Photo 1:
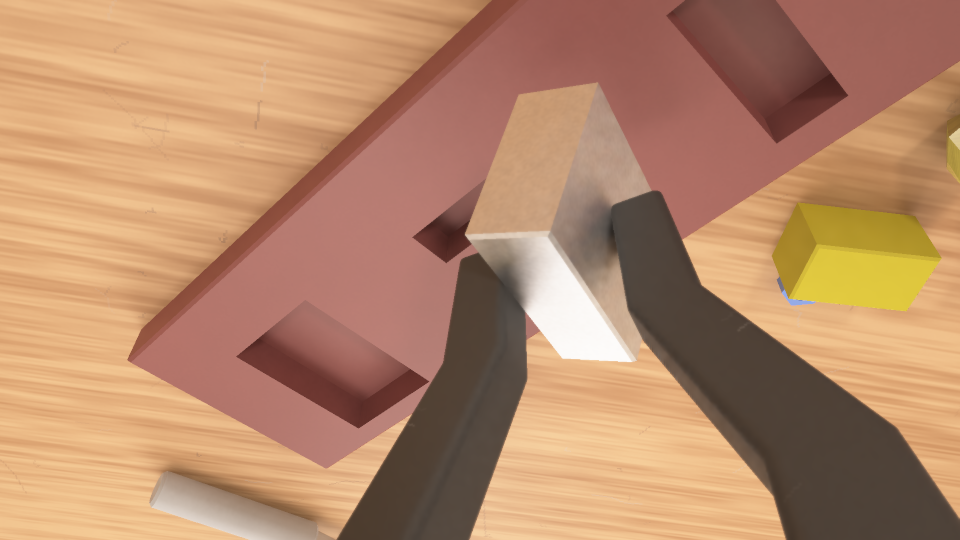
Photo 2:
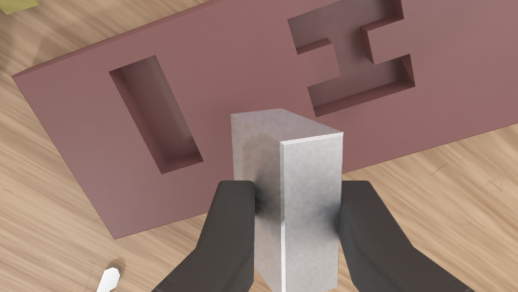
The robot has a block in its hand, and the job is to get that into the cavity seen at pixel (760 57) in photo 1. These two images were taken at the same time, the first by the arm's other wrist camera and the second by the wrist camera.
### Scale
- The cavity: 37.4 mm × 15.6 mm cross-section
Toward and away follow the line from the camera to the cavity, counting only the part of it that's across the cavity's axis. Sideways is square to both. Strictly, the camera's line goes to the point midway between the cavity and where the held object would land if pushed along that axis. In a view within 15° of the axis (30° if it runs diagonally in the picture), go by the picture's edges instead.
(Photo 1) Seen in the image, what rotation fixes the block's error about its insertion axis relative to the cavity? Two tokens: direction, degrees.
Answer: anticlockwise 19
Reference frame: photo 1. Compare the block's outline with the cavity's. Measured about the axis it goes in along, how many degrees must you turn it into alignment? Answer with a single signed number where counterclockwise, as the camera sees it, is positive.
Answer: +19 degrees
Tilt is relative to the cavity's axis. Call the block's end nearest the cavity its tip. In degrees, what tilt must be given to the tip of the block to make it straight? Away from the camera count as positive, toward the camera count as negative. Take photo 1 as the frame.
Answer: +10°
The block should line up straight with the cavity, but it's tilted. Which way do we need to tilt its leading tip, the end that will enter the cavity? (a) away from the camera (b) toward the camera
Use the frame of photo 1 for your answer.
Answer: a
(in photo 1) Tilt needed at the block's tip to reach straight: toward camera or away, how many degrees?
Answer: Away, 10°
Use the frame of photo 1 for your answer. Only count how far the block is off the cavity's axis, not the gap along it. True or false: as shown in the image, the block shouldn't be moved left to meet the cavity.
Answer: True
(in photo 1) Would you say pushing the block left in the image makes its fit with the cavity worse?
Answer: Yes
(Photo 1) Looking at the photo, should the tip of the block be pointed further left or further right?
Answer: It should be pointed further left.
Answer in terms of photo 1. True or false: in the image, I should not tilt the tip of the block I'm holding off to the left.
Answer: False
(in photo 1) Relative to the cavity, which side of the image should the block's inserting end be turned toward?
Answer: Left
